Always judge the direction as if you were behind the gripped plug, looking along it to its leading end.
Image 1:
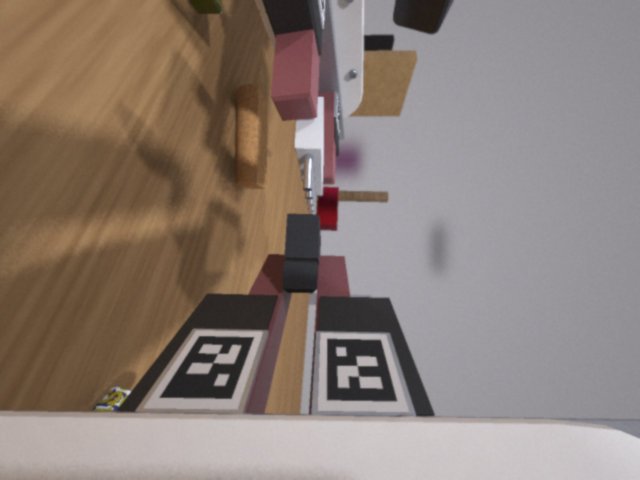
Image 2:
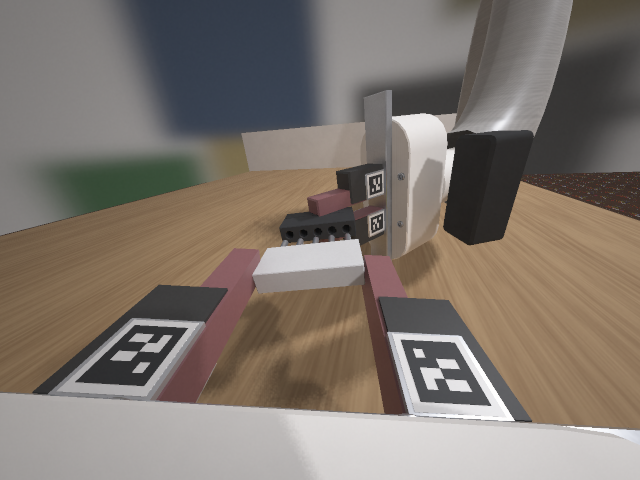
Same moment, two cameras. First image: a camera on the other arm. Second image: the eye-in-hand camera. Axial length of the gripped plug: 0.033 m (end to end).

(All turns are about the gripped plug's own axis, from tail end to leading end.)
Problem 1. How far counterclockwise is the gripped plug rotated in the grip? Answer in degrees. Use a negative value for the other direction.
10

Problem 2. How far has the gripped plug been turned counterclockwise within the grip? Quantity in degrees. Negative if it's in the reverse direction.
10
